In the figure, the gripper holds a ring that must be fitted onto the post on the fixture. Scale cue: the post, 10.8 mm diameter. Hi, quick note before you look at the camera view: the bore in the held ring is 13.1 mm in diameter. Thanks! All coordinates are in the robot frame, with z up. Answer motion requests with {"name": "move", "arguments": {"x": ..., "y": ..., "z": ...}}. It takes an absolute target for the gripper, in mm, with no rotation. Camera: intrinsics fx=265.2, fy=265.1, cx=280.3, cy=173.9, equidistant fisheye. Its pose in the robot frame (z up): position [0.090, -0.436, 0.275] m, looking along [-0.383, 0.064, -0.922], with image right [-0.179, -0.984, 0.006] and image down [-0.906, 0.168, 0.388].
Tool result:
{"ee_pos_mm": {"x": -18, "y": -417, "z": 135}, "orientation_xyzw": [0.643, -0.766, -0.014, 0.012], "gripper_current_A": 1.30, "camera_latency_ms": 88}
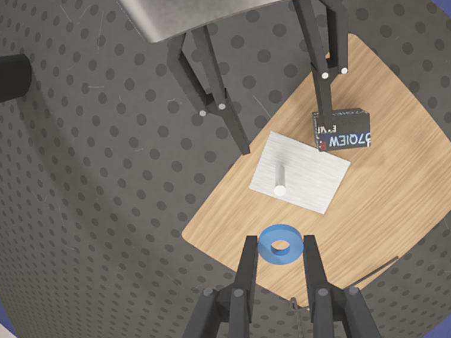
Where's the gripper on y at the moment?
-417
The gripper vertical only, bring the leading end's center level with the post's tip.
{"name": "move", "arguments": {"x": -18, "y": -417, "z": 59}}
